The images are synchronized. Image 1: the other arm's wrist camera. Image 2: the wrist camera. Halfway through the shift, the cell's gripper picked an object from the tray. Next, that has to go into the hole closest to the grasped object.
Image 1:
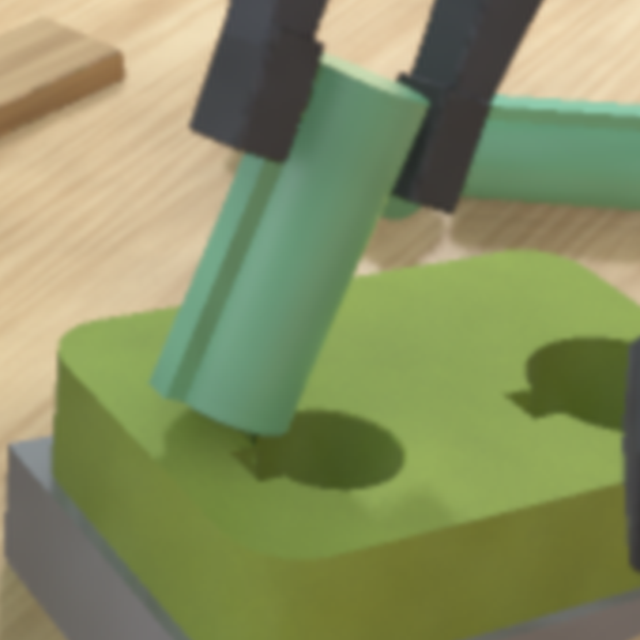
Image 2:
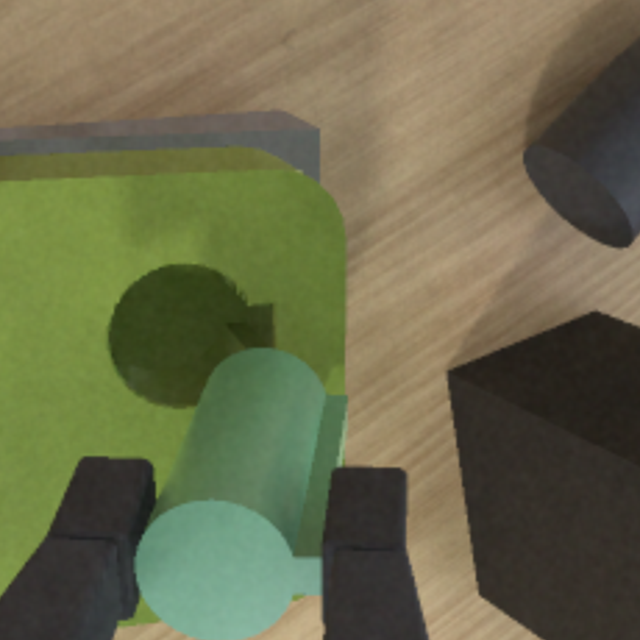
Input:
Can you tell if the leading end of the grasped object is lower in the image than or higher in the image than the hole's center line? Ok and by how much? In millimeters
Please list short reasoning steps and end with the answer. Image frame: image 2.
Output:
Tip at [265, 407], hole at [183, 336]
Gap along the axis ≈ 3.5 mm
Pushed straight in, it lands at [259, 399]
Its miss has a component of 70.9 px down in the image
Scale that way ≈ 6.6 px/mm
Offset = 70.9 / 6.6 = 10.7 mm
Final answer: lower, 10.7 mm
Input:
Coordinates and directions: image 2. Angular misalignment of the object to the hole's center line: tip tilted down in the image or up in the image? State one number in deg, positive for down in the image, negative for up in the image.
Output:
-2
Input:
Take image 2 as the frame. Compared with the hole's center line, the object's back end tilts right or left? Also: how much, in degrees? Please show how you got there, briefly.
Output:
Tip at [265, 407]
30 mm back along its center line: [238, 497]
If it were straight, that would be at [324, 483]
The difference has a component of 83.3 px left
At about 7.73 px/mm, that's 83.3 / 7.73 = 10.8 mm
Its back end leans asin(10.8 / 30) = 21° that way, so its tip points right
Final answer: left, 21°
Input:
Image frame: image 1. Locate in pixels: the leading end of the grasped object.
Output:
[226, 404]
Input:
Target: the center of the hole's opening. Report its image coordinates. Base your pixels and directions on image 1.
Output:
[330, 448]
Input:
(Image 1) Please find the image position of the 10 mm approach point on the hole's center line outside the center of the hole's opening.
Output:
[338, 386]
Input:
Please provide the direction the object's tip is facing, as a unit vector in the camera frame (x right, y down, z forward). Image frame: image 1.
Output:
[-0.40, 0.89, 0.22]
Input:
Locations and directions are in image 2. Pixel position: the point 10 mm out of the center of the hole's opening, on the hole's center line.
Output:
[197, 356]
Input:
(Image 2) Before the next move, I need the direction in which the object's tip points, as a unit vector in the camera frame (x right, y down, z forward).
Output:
[0.05, -0.44, 0.90]
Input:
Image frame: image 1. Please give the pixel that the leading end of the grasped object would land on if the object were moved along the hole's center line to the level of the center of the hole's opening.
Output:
[224, 425]
